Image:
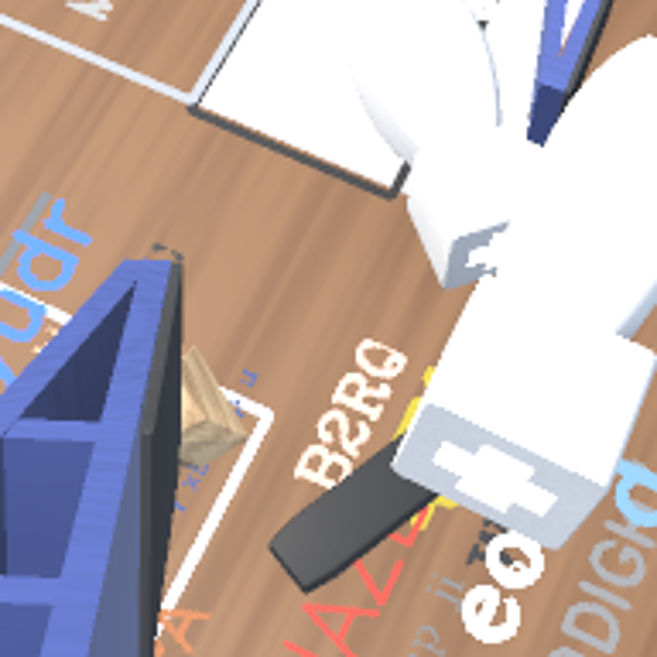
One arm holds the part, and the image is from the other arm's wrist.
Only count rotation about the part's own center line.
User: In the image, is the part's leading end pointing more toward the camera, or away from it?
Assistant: toward

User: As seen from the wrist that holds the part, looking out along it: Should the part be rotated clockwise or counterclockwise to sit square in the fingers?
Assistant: clockwise

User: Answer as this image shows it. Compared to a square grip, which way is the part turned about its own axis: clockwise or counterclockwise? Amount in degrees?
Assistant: clockwise, 6°
